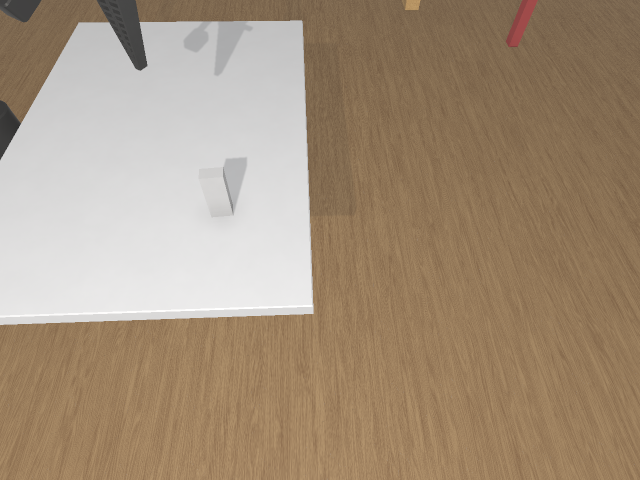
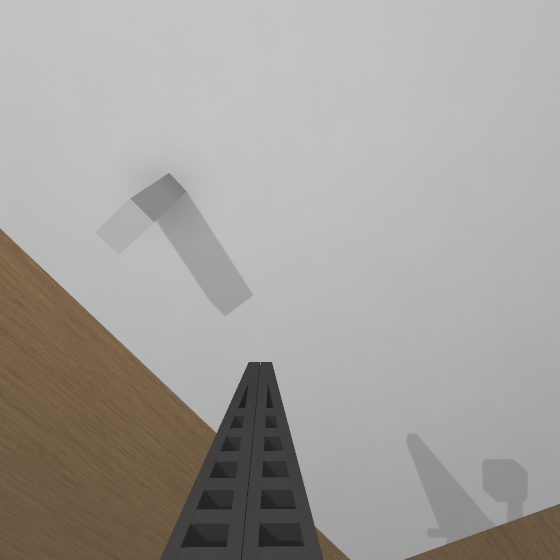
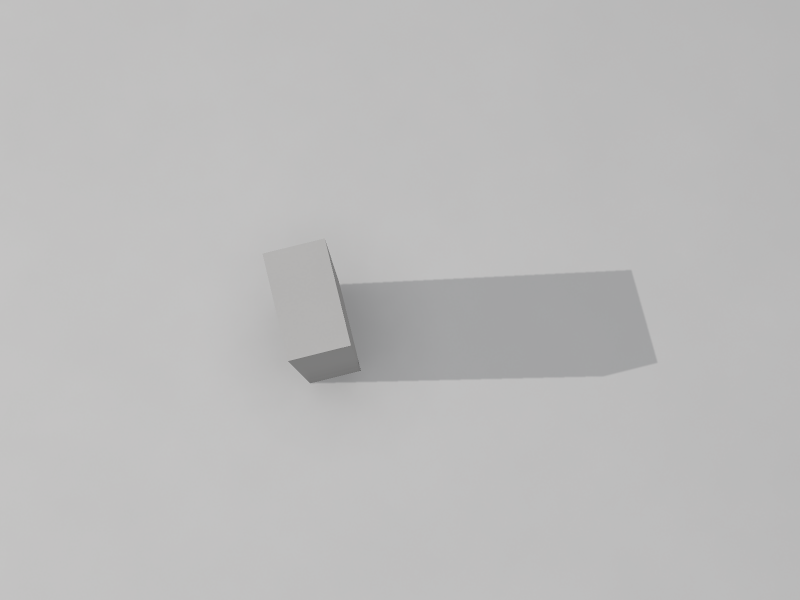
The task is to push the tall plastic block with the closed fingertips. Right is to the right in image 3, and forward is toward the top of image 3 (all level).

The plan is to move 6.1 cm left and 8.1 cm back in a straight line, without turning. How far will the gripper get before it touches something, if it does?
All the way
